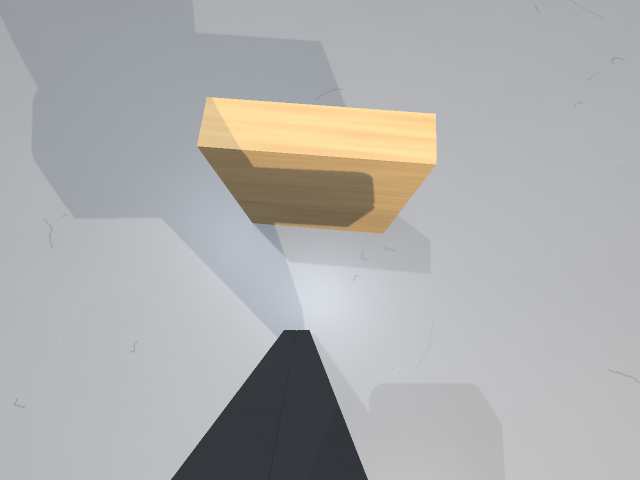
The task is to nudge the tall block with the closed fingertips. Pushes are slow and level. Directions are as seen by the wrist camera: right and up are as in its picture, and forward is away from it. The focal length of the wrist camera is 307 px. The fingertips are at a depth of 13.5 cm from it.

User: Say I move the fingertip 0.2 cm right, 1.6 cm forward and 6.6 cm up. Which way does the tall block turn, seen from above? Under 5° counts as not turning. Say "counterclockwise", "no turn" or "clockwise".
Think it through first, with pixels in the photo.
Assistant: The push goes from (297, 339) to (304, 195).
In the photo, it goes mostly up.
The center of mass is at (318, 183). Projected to the push's height, it's at (318, 210).
The push's line passes left of the center of mass.
Pushing up, left of the center of mass, turns it clockwise.
Answer: clockwise
